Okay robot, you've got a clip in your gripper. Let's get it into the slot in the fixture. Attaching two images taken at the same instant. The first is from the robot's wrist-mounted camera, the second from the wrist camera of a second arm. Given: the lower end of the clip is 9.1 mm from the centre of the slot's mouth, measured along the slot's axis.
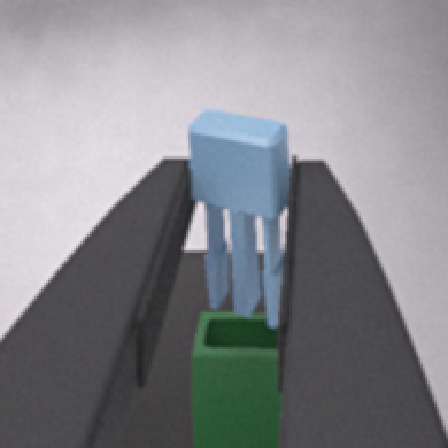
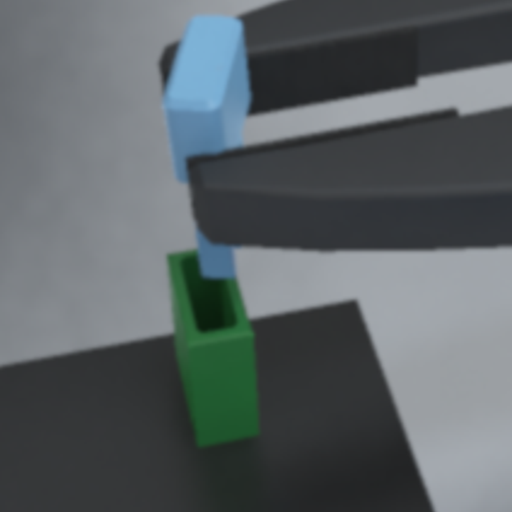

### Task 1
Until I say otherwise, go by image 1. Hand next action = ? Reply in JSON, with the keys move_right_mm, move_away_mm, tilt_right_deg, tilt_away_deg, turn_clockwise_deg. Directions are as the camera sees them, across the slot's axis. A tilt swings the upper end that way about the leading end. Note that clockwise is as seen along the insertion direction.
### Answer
{"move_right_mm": -0.1, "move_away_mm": 3.7, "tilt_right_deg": 3, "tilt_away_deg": -3, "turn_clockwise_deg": -21}
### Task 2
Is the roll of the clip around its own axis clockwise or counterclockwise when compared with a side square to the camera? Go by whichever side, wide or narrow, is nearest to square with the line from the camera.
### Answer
clockwise
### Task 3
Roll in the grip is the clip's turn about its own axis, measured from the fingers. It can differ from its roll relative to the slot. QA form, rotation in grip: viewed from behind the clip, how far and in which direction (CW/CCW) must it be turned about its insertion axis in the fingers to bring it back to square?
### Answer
21° CCW
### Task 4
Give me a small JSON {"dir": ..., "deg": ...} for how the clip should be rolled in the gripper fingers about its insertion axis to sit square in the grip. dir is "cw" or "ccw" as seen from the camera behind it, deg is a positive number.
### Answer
{"dir": "ccw", "deg": 21}
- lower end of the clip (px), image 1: (247, 307)
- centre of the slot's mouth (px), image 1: (247, 333)
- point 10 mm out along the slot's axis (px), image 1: (247, 287)
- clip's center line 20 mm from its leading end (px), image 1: (242, 208)
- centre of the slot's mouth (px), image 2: (208, 291)
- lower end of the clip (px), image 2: (227, 242)
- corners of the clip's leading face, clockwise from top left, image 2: (219, 207), (251, 209), (235, 278), (202, 276)
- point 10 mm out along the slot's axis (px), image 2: (204, 244)
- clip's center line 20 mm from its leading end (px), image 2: (214, 148)
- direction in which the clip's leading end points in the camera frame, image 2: [0.00, 0.74, 0.67]
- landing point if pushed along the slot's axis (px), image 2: (230, 284)
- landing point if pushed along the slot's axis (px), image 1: (248, 350)
